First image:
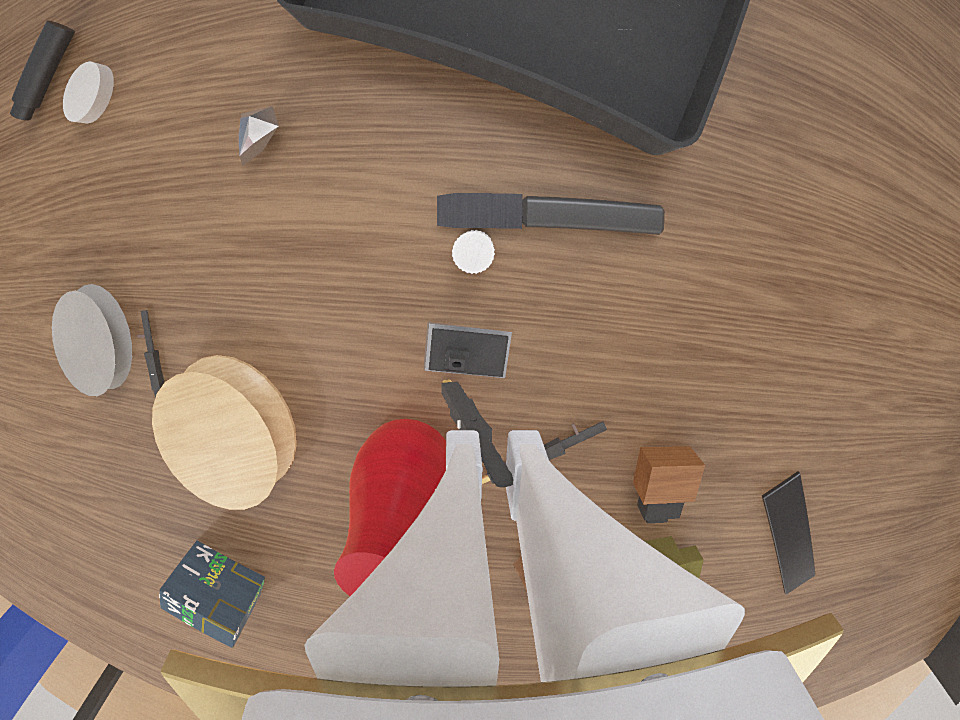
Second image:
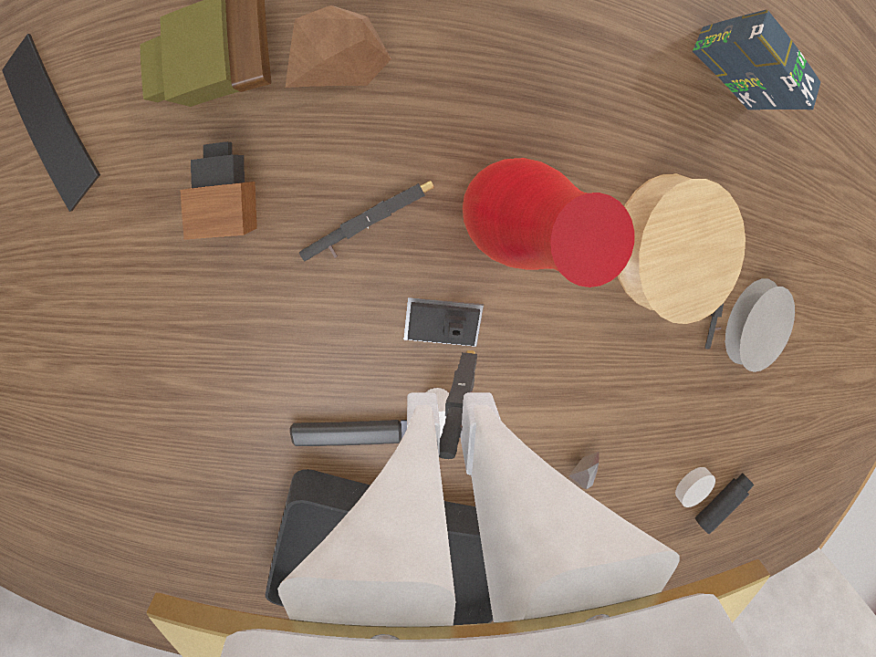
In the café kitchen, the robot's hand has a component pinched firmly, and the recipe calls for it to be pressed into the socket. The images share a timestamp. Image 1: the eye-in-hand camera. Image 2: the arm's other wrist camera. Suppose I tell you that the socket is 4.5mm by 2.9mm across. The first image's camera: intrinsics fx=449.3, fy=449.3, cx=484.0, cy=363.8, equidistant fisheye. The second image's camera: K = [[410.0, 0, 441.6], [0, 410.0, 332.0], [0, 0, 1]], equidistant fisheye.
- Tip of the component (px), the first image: (446, 382)
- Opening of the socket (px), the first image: (456, 364)
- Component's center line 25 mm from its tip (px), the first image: (460, 406)
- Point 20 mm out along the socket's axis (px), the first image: (457, 379)
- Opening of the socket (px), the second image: (456, 333)
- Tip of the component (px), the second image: (470, 352)
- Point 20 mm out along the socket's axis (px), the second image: (460, 348)
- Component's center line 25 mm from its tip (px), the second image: (464, 377)
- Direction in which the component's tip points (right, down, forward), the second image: [0.16, -0.36, 0.92]
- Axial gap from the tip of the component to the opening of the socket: 23.9 mm
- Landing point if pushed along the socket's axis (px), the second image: (464, 333)
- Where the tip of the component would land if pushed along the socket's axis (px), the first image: (447, 364)

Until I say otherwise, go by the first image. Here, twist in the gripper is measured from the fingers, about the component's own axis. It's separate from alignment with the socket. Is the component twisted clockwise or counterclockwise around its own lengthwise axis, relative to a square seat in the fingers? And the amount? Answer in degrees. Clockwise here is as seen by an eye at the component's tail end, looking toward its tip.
Hard to tell from this view: probably between 18 degrees clockwise and 10 degrees counterclockwise. A closer look or another angle would help.

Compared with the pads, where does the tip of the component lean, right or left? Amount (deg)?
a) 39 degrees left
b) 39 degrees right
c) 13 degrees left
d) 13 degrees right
c

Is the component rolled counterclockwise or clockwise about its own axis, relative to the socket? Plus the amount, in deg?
Hard to tell from this view: somewhere between 10 degrees clockwise and 18 degrees counterclockwise. I'd look again from closer, or from another side.

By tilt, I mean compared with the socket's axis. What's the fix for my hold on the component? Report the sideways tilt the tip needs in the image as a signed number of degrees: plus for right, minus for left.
13°

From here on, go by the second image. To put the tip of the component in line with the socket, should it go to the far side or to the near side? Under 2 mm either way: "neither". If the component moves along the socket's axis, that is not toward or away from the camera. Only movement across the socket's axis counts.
neither

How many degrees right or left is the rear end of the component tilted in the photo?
12° left.

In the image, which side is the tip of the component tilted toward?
Right
